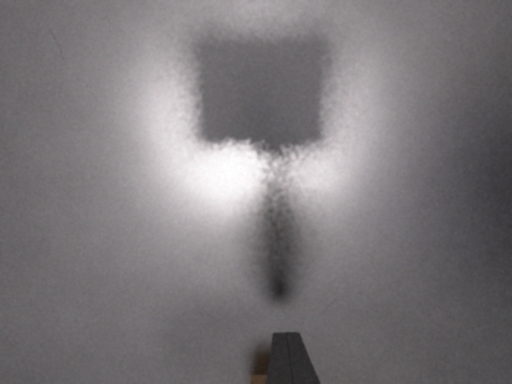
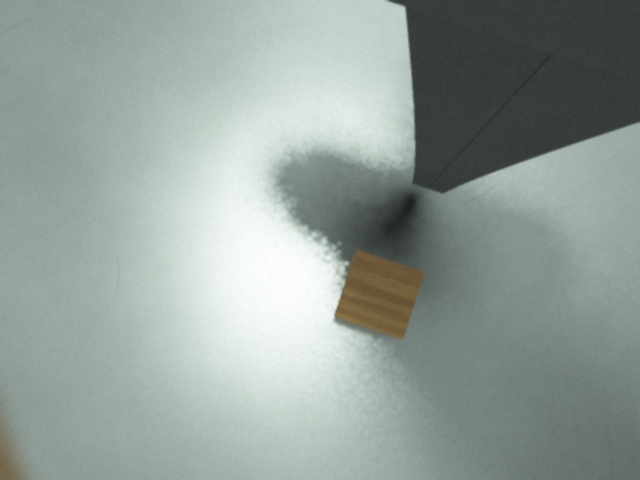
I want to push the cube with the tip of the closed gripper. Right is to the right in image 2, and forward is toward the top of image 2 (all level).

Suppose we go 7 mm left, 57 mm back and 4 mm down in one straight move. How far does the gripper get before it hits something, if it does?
About 25 mm
